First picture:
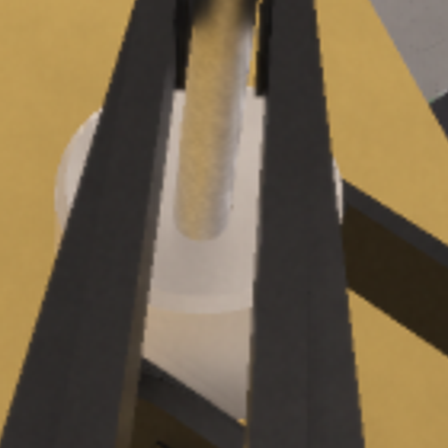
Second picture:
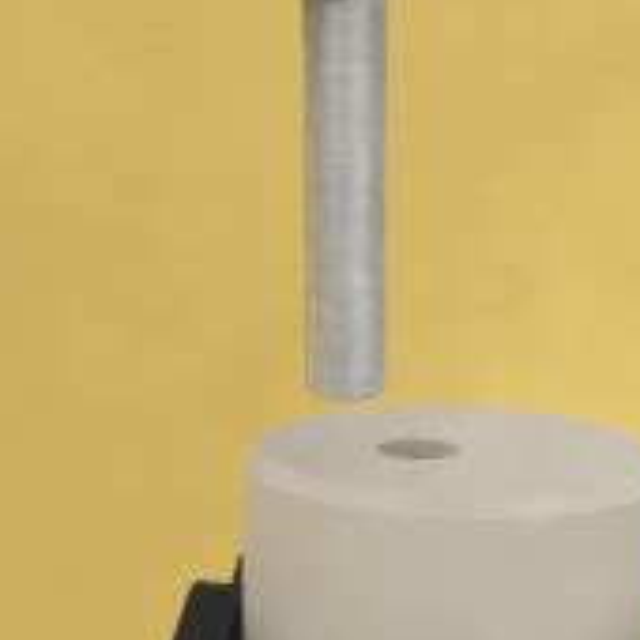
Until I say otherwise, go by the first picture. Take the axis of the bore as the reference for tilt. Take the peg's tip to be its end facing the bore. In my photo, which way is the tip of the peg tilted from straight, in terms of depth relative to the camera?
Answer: Away from the camera

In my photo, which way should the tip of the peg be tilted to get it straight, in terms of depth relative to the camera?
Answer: Toward the camera

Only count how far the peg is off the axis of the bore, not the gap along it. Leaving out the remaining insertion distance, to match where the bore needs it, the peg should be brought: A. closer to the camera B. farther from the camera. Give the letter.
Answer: B

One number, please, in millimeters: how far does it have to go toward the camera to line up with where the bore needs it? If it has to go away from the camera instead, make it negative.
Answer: -6 mm

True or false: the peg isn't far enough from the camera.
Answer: True

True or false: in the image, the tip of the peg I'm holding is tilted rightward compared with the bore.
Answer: False

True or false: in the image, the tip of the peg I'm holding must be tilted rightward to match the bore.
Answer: True

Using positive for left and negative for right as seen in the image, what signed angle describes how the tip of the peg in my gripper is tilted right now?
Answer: 2.1°
